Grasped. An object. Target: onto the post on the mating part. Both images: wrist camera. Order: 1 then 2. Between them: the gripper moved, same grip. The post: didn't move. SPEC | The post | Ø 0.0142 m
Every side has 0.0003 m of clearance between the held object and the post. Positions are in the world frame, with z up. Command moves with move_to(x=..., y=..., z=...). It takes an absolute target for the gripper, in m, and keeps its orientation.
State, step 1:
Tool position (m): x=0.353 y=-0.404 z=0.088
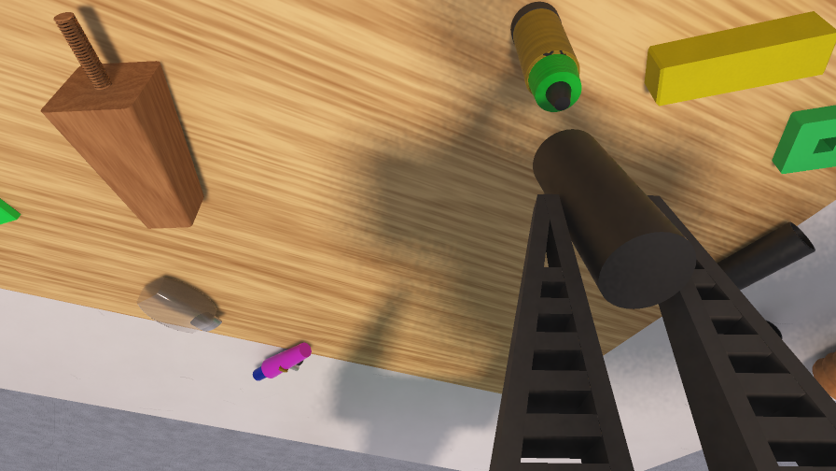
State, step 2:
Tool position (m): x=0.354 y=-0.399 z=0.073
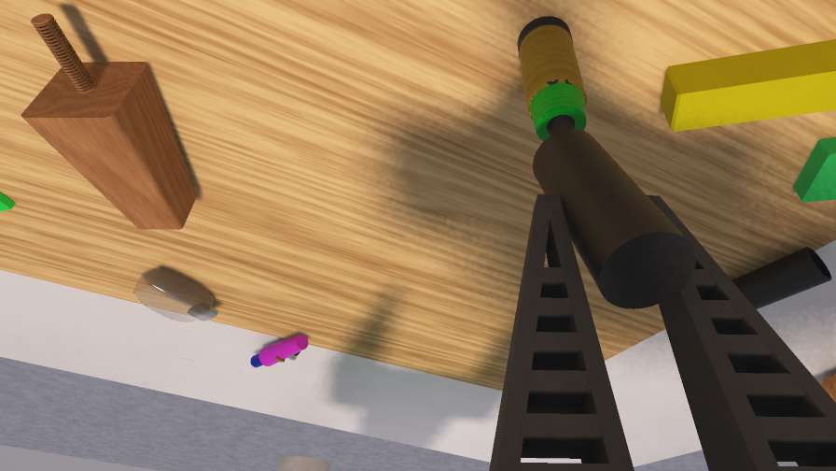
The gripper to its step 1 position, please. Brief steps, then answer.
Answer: Now at x=0.354 y=-0.399 z=0.073
Move by x=-0.001 y=-0.005 z=0.015
x: 0.354 - 0.001 = 0.353
y: -0.399 - 0.005 = -0.404
z: 0.073 + 0.015 = 0.088
Answer: move_to(x=0.353, y=-0.404, z=0.088)
